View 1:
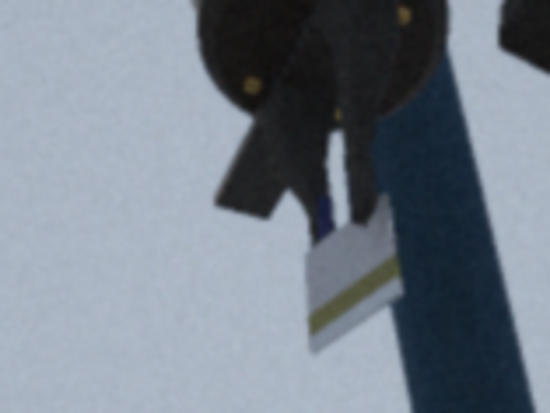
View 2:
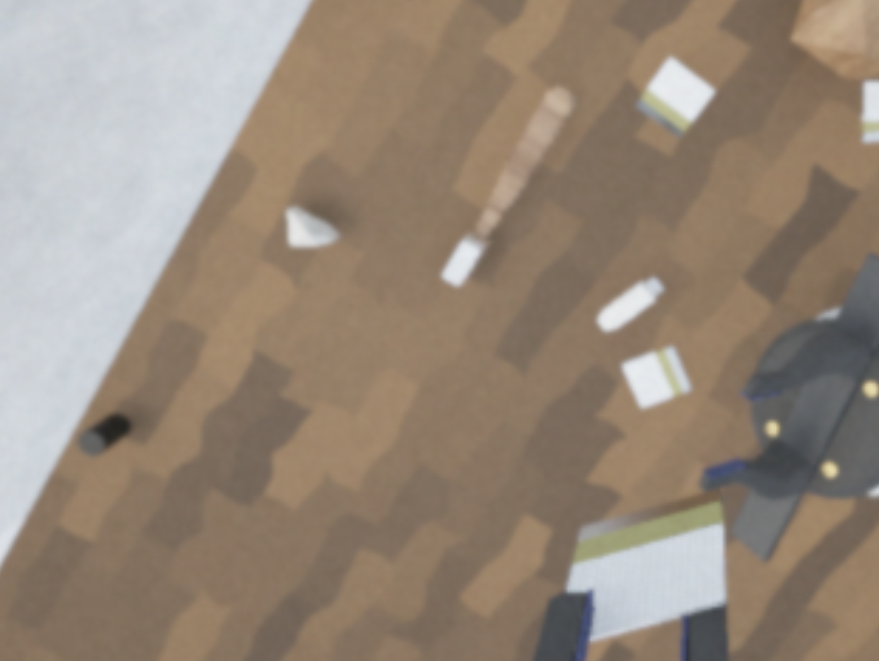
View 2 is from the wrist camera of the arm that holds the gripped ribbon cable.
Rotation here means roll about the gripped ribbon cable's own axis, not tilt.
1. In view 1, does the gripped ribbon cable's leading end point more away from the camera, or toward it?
Toward
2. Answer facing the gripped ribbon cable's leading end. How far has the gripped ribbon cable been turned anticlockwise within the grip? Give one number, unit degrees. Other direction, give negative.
-17.9
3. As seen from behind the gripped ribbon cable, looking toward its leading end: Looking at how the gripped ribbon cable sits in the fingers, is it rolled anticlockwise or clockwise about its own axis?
Anticlockwise
